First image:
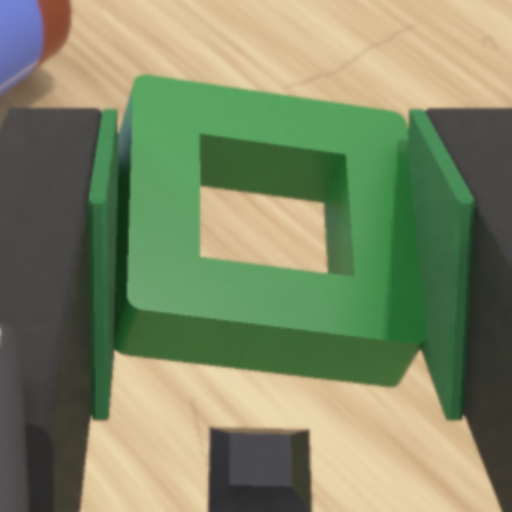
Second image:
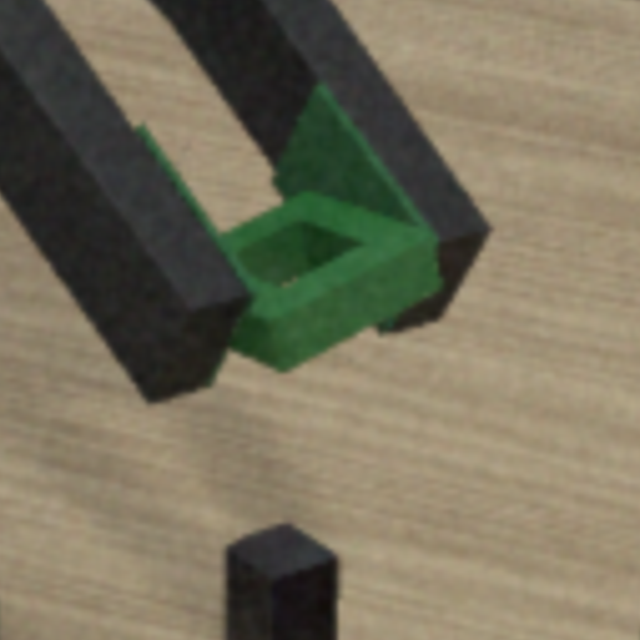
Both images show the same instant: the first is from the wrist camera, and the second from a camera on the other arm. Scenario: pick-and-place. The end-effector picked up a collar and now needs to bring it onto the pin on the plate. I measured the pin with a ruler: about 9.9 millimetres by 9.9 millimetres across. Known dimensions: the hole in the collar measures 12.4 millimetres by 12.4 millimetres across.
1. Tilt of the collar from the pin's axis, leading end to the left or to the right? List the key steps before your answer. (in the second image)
Leading end at (301, 305)
10 mm back along its center line: (284, 227)
If it were straight, that would be at (302, 223)
The difference has a component of 18.1 px to the left
At about 8.85 px/mm, that's 18.1 / 8.85 = 2.0 mm
Its back end leans asin(2.0 / 10) = 12° that way, so its leading end points to the right
Final answer: right
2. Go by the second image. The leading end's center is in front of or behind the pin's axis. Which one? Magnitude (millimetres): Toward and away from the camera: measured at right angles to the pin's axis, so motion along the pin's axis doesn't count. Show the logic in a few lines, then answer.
The second image: leading end at (301, 305), pin at (282, 536)
The first image: leading end at (254, 252), pin at (260, 459)
Let g be the gap along the axis, d the offset away from the second image's camera, and s the offset to the right in the second image
s ≈ 1.9 mm
In the second image it looks 26.5 mm out along the axis: 0.89 g + 0.45 d = 26.5
In the first image it looks 17.0 mm out along the axis: 0.55 g - 0.71 d + 0.45 s = 17.0
Solving: g = 29.7 mm, d = 0.2 mm
Final answer: behind, 0.2 mm
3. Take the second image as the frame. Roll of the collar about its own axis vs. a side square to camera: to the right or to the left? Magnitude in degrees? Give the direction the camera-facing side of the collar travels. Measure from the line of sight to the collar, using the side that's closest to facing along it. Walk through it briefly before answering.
Across its leading end, its midline runs from (220, 349) to (380, 263)
Square to the camera, that would run from (200, 328) to (403, 283)
So it's rolled about 33° to the right
Final answer: right, 33°
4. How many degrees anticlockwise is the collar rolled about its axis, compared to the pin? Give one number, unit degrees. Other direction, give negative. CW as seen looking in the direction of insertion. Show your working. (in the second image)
Across its leading end, its midline runs from (220, 349) to (380, 263)
Matched to the pin, that would run from (218, 348) to (381, 264)
So it's rolled about 2° anticlockwise
Final answer: 2
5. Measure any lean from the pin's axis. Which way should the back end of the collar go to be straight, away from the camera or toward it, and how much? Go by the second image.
Away from the camera, 4 degrees.
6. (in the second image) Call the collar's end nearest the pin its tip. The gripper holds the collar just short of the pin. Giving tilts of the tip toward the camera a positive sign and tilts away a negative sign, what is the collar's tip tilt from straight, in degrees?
-4°
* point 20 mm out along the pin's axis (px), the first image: (269, 332)
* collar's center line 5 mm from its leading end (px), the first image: (269, 217)
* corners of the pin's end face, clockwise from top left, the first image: (230, 432), (291, 434), (292, 486), (229, 484)
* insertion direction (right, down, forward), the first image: [0.00, 0.68, 0.74]
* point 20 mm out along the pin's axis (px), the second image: (283, 383)
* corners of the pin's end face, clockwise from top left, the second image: (247, 534), (287, 521), (316, 539), (276, 552)
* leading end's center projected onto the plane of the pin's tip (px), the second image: (298, 536)
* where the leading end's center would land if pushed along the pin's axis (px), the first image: (243, 449)
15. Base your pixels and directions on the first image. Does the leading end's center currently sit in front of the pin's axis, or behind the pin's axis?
behind
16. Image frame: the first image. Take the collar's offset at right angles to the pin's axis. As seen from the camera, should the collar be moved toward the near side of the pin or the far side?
near
